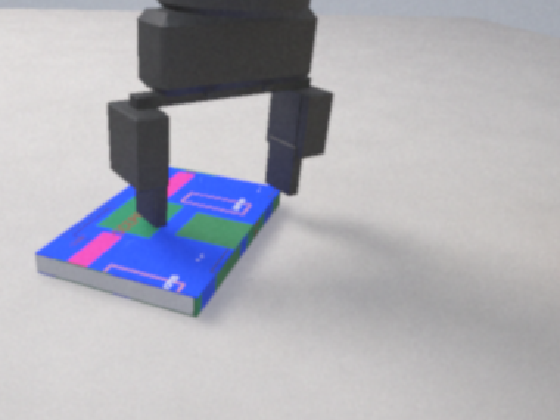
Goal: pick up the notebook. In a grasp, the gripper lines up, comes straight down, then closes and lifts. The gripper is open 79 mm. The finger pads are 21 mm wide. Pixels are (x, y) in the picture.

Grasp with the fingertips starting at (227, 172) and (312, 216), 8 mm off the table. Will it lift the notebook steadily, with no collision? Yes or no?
No
